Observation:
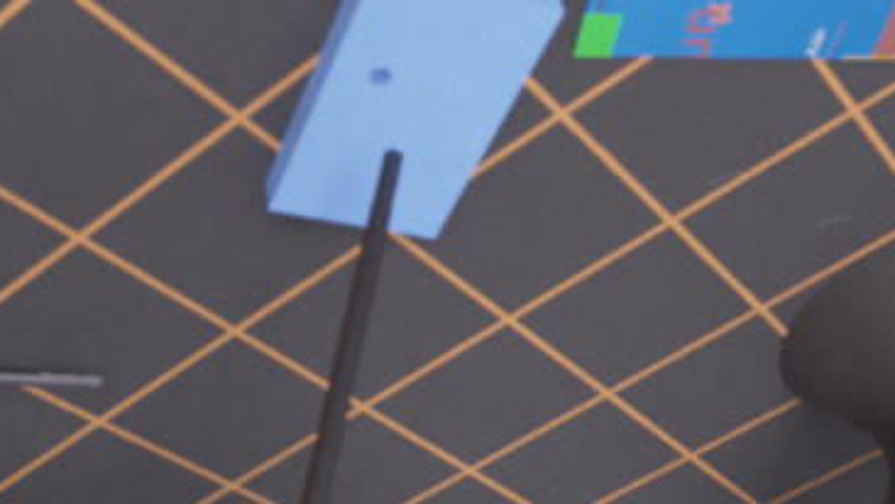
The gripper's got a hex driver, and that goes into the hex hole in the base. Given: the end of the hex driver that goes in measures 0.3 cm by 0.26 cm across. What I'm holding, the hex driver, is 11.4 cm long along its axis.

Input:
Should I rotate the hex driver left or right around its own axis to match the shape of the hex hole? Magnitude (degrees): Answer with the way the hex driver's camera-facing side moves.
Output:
Unclear from this view: somewhere between 9 degrees right and 44 degrees right. A closer look or another angle would help.

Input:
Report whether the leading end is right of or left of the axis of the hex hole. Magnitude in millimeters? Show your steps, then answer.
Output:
Leading end at (393, 154), hex hole at (380, 77)
Gap along the axis ≈ 14.1 mm
Pushed straight in, it lands at (380, 85)
Its miss has a component of 2.0 px left
Scale that way ≈ 7.03 px/mm
Offset = 2.0 / 7.03 = 0.3 mm
Answer: left, 0.3 mm

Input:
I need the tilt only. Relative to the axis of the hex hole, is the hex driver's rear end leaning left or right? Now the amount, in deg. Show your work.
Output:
Leading end at (393, 154)
50 mm back along its center line: (323, 462)
If it were straight, that would be at (454, 457)
The difference has a component of 130.3 px left
At about 8.69 px/mm, that's 130.3 / 8.69 = 15.0 mm
Its rear end leans asin(15.0 / 50) = 17° that way, so its leading end points right
Answer: left, 17 degrees

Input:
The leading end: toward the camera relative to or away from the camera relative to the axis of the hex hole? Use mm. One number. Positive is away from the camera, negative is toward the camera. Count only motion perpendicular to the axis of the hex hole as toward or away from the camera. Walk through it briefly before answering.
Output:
Leading end at (393, 154), hex hole at (380, 77)
Gap along the axis ≈ 14.1 mm
Pushed straight in, it lands at (380, 85)
Its miss has a component of 8.6 px away from the camera
Scale that way ≈ 5.39 px/mm
Offset = 8.6 / 5.39 = 1.6 mm
Answer: 1.6

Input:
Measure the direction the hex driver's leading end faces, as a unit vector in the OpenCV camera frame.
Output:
[0.14, -0.80, 0.58]

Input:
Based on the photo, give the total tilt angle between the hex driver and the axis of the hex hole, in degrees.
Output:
17 degrees
